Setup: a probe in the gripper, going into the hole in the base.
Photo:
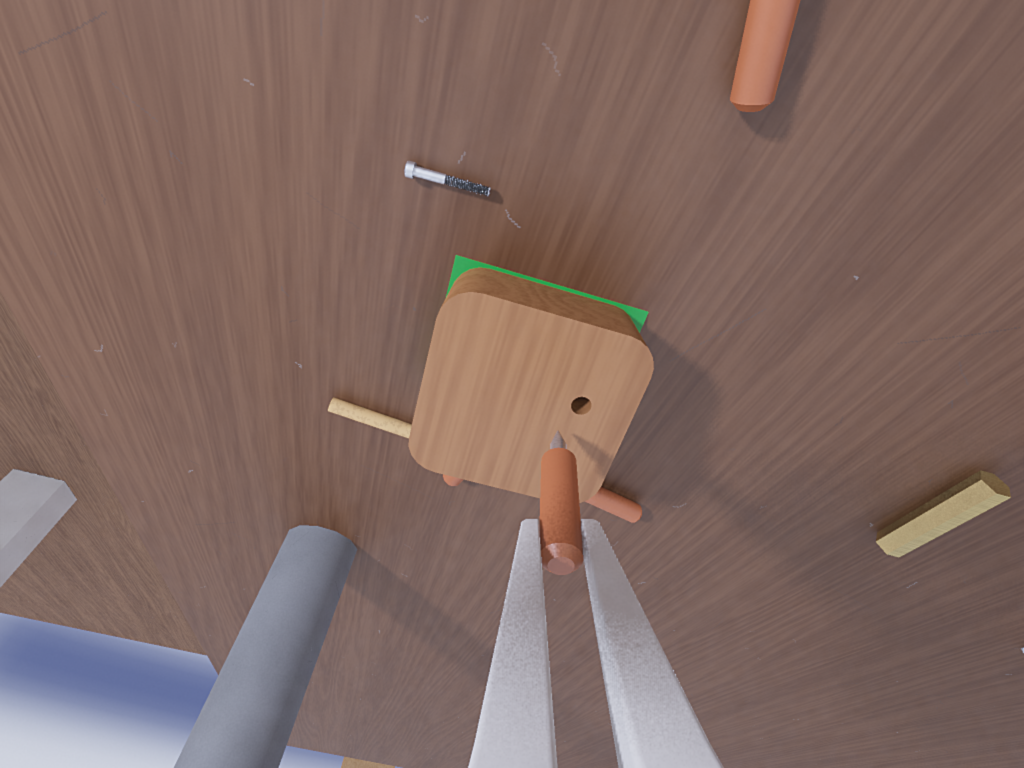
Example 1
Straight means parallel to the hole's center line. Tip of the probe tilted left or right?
Right

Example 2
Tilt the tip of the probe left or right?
Left

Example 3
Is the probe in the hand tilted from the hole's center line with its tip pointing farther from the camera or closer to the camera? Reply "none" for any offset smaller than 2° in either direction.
Closer

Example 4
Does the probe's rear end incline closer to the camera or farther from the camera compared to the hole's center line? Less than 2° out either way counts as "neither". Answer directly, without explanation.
Farther

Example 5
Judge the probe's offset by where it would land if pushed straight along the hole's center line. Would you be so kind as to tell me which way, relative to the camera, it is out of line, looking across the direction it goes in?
Away from the camera

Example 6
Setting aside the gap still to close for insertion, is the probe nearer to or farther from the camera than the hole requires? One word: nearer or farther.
farther
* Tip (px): (558, 431)
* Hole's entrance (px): (581, 405)
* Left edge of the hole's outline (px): (570, 407)
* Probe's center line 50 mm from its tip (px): (561, 564)
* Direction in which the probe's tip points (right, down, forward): [0.07, -0.49, 0.87]
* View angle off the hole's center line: 30°
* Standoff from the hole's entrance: 5.6 mm
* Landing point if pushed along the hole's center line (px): (557, 422)
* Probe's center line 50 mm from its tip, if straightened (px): (570, 555)
